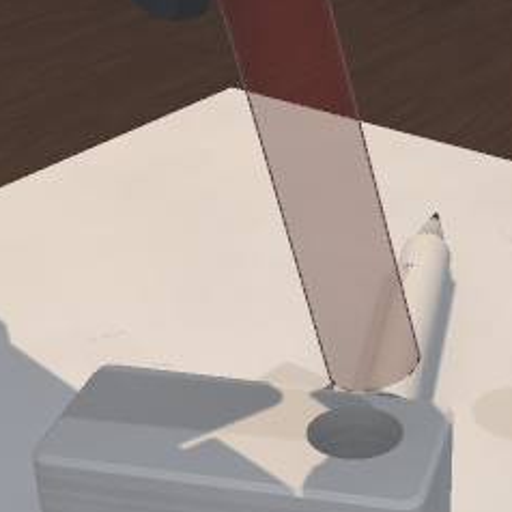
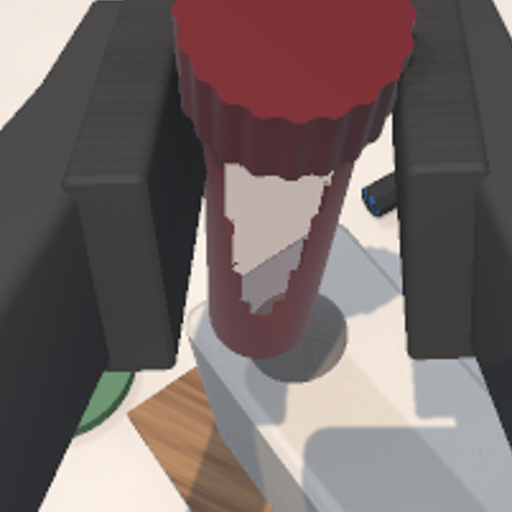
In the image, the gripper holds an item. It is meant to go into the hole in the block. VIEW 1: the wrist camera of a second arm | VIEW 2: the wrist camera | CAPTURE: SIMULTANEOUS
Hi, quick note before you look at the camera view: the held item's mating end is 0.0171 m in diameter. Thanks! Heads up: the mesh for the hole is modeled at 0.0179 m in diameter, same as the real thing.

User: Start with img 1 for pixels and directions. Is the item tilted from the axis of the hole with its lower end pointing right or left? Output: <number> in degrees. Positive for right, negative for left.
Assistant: 14
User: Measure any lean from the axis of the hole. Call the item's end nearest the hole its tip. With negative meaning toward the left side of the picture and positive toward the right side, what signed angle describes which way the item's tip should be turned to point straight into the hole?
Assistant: -14°
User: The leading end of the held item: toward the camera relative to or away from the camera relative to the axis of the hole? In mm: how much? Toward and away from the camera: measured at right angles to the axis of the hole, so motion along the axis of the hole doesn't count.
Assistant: 3.7 mm away
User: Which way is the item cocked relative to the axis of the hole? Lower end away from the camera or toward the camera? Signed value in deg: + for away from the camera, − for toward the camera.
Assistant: -5
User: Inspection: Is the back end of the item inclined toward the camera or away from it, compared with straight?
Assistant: The back end is inclined 5° away from the camera.
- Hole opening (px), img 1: (354, 432)
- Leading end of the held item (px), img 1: (375, 370)
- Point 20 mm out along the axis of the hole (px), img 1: (353, 337)
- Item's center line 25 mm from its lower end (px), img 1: (341, 245)
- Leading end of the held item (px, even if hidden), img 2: (260, 309)
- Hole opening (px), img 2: (297, 335)
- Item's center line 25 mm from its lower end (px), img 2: (265, 265)
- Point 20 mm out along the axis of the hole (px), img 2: (289, 280)
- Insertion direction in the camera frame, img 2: [-0.01, 0.60, 0.80]
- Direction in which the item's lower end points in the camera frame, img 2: [-0.15, 0.41, 0.90]
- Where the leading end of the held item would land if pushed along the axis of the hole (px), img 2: (266, 337)
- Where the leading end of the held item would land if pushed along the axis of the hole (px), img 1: (376, 421)
